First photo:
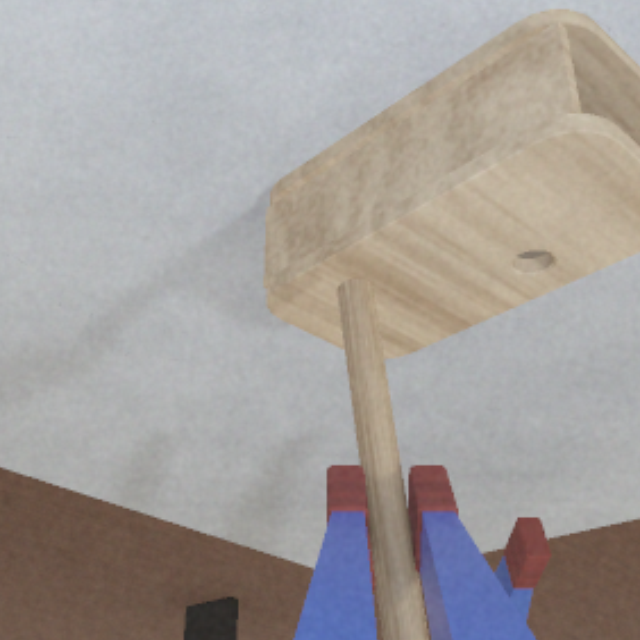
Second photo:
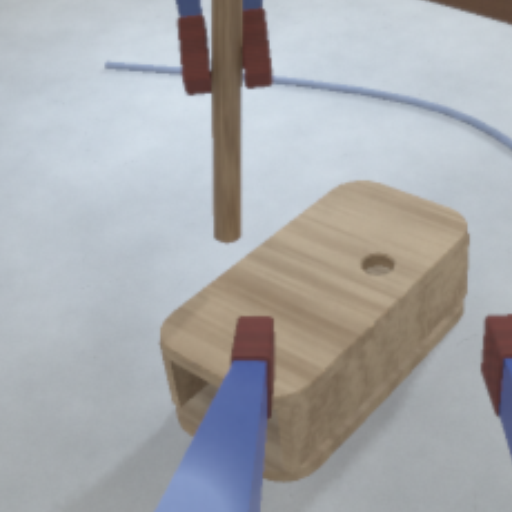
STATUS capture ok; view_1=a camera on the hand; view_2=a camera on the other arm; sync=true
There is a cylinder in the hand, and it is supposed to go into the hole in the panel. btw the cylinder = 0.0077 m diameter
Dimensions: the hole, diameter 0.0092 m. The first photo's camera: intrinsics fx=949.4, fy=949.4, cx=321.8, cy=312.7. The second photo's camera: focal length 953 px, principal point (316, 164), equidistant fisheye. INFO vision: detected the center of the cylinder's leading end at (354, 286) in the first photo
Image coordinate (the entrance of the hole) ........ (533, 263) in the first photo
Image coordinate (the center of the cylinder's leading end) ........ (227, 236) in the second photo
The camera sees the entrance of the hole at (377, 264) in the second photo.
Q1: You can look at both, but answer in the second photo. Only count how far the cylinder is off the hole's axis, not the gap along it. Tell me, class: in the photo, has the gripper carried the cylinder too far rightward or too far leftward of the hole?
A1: It has carried it too far leftward.
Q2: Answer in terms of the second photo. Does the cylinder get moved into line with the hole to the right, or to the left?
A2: right
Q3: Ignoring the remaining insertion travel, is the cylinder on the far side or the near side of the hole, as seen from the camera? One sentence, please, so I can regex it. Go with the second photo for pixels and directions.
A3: It is on the far side.
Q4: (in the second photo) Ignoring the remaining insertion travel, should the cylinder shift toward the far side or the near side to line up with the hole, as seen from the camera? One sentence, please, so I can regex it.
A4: It should shift toward the near side.
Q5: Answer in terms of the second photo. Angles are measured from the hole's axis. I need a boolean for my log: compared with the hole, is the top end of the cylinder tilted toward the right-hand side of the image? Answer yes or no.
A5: yes
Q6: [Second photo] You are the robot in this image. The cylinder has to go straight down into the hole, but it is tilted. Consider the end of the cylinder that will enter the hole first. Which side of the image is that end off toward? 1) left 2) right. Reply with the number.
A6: 1
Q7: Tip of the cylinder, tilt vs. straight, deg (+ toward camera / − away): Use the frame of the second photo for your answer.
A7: 2°
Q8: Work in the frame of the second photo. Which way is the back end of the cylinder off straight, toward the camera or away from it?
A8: Away from the camera, by 2°.
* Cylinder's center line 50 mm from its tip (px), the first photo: (387, 509)
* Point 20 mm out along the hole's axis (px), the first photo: (543, 341)
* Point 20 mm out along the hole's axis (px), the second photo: (376, 204)
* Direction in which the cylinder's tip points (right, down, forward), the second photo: [-0.04, 0.87, 0.49]
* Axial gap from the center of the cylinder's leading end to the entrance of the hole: 1.05 cm
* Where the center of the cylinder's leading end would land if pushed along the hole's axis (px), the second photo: (231, 266)
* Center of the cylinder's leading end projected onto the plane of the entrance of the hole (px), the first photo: (353, 246)
